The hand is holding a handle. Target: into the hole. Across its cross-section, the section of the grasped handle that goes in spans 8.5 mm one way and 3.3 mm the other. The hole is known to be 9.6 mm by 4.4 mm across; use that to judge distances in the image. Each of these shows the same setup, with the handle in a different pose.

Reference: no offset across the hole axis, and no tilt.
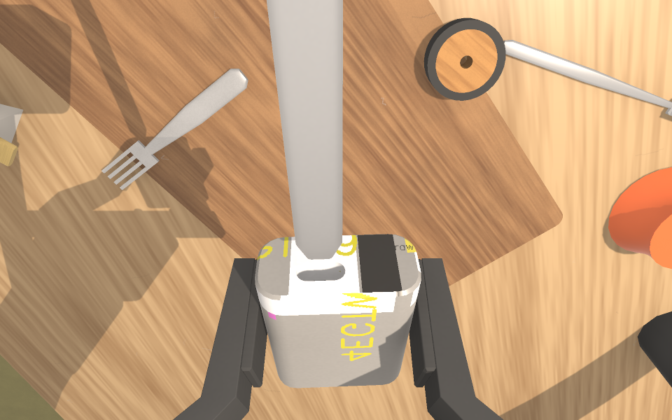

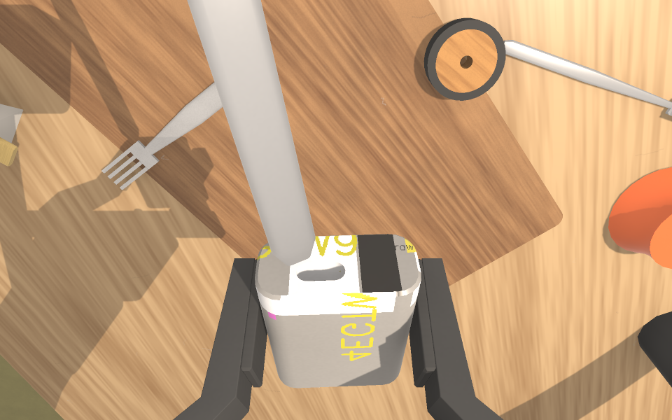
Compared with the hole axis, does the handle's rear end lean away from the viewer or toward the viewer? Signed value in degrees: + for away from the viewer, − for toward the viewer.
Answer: +5.9
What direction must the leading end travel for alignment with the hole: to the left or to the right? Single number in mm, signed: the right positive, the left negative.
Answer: +4.2
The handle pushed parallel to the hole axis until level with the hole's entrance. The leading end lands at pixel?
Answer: (299,272)
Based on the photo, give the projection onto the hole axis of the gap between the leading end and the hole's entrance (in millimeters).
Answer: 4.2 mm

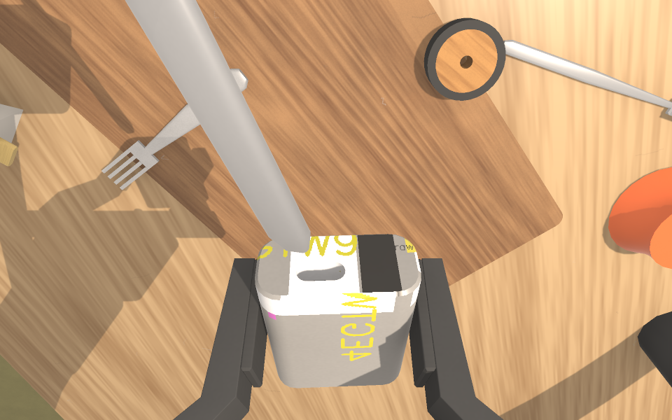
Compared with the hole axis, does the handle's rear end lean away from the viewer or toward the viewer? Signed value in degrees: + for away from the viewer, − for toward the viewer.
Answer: +2.6
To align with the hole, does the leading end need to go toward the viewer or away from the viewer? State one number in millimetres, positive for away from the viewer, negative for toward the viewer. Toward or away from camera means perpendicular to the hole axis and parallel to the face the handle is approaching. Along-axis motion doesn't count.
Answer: 0.0
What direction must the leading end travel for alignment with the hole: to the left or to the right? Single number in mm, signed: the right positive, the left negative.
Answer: +4.1
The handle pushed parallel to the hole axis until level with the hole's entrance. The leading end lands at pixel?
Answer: (299,273)
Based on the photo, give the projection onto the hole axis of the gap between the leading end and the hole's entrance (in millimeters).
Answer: 7.9 mm

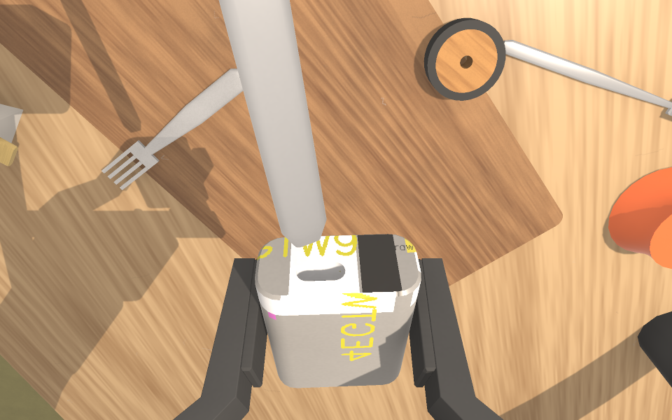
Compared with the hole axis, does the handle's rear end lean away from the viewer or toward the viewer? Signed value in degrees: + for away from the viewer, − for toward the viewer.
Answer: +5.5
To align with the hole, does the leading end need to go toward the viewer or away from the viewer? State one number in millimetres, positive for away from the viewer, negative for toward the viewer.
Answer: -1.3
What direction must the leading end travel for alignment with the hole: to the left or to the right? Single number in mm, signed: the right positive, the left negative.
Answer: +2.1
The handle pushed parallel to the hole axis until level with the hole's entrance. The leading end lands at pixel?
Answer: (309,266)
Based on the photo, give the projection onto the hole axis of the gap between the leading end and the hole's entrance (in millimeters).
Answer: 7.9 mm

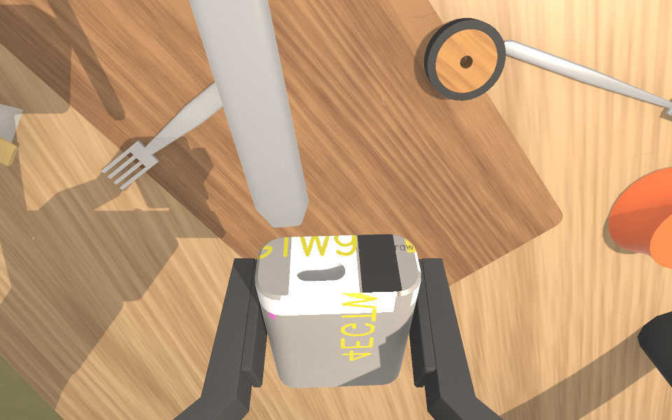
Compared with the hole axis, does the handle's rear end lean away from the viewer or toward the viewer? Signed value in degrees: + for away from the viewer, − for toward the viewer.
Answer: +4.5
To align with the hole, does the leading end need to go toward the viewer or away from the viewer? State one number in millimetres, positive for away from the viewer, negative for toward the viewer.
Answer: +2.3
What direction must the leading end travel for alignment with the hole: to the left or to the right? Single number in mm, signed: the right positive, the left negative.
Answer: +5.2
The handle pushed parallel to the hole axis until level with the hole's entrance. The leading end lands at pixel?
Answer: (295,283)
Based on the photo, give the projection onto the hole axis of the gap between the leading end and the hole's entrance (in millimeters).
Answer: 17.2 mm

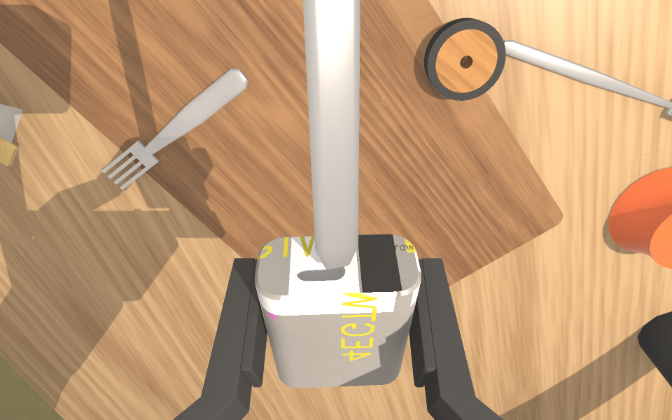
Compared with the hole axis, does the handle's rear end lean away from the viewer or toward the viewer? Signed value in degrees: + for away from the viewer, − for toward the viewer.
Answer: +17.4
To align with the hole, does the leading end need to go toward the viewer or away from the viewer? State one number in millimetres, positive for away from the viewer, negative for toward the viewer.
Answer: -0.5
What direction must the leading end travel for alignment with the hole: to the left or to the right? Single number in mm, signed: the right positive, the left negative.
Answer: -3.3
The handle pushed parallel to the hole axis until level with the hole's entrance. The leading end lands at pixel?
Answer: (337,268)
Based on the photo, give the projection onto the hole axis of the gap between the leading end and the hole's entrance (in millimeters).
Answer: 1.2 mm

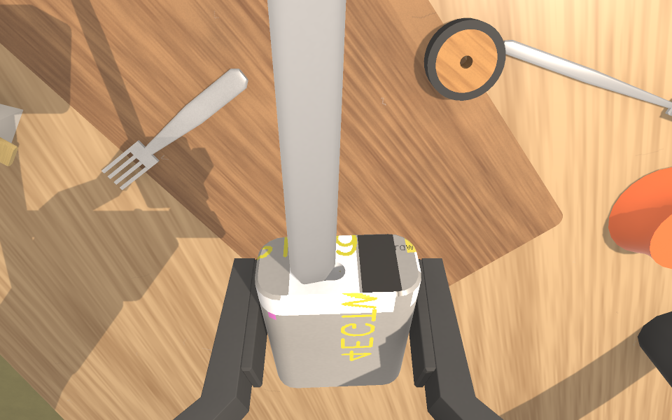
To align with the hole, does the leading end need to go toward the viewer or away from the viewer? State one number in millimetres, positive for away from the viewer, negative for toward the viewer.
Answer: +1.8
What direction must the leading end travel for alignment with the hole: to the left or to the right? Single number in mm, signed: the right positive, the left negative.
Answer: +1.6
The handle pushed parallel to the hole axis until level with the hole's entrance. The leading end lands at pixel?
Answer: (313,279)
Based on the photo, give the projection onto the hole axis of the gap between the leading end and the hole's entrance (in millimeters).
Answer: 0.2 mm

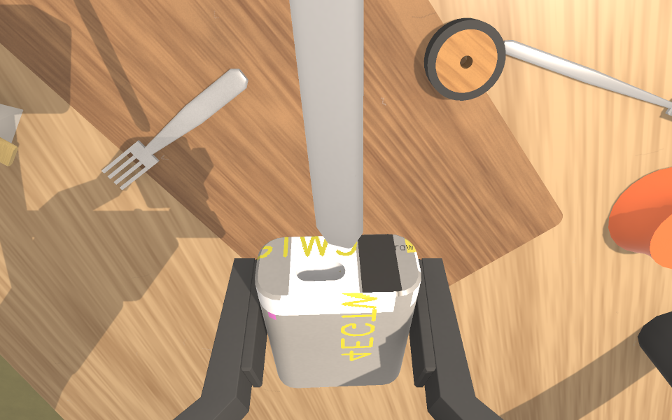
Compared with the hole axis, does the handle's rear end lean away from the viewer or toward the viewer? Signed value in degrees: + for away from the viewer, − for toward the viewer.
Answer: -1.0
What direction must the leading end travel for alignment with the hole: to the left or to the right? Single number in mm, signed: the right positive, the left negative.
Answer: -3.9
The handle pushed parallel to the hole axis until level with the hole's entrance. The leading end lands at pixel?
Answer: (340,270)
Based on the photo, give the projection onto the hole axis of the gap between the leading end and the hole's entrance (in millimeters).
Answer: 8.6 mm
